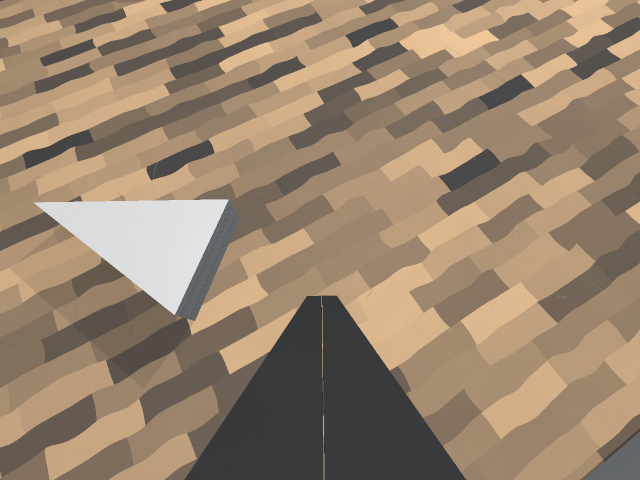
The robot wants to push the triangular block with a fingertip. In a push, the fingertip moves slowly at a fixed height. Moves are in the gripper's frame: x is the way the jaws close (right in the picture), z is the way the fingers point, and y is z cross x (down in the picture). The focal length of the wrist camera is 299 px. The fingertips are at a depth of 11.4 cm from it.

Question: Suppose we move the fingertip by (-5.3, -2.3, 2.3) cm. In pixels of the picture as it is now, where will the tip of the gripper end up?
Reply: (194, 229)

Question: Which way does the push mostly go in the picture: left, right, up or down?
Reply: left

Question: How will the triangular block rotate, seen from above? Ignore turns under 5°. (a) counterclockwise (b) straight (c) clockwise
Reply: a
